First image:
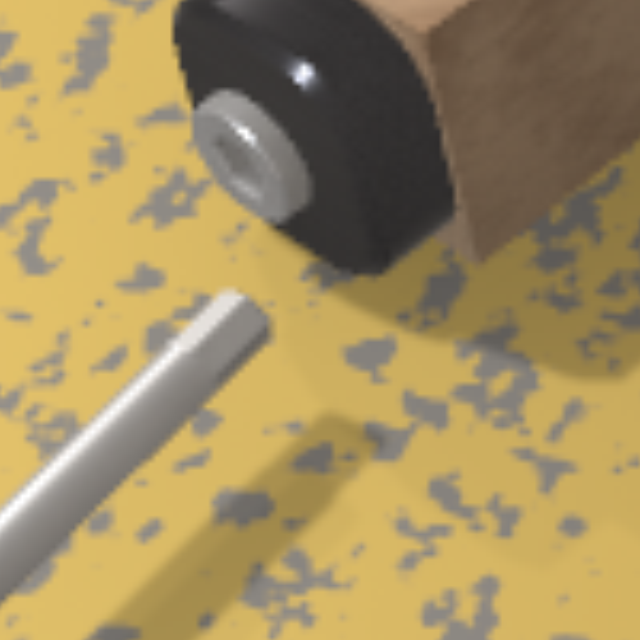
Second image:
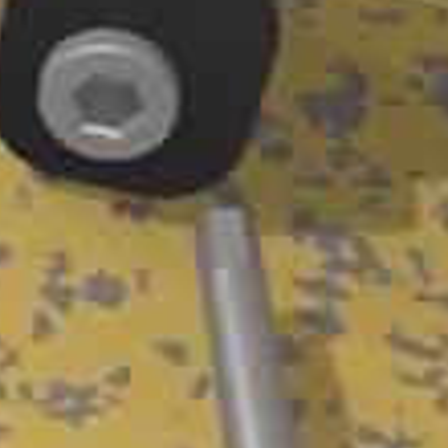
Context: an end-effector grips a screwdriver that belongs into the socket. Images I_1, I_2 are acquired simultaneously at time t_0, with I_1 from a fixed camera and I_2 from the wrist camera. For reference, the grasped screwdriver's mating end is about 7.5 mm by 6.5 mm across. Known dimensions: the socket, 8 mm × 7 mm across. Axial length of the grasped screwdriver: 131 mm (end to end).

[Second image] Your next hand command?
Swing the screwdriver's tail end 8 deg to the left, pivoting on its tip. Turn it 16 deg clockwise, as seen from its tail end. Move the screwdriver 13.9 mm to the left and 6.2 mm nearer to the camera. Then push it straight in.
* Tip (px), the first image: [250, 311]
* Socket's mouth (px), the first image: [237, 166]
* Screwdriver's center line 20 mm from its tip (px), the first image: [129, 429]
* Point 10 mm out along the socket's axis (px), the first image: [169, 217]
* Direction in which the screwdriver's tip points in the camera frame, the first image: [0.49, -0.63, 0.60]
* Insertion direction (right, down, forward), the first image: [0.61, -0.57, 0.55]
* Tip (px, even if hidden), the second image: [223, 227]
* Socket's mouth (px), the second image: [108, 106]
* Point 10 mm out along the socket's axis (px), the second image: [103, 160]
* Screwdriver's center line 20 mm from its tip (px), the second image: [245, 353]
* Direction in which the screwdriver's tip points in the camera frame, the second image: [-0.15, -0.78, 0.61]
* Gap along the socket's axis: 12.3 mm
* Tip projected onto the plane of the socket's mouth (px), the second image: [225, 159]
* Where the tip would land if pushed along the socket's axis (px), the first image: [333, 247]
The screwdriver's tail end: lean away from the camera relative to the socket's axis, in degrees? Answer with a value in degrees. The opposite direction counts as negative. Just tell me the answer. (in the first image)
-5
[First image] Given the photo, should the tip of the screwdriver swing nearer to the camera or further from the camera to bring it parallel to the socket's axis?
Nearer
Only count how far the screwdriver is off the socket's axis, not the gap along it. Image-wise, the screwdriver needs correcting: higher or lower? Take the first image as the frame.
Higher
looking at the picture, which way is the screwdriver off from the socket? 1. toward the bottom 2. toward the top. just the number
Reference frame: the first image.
1
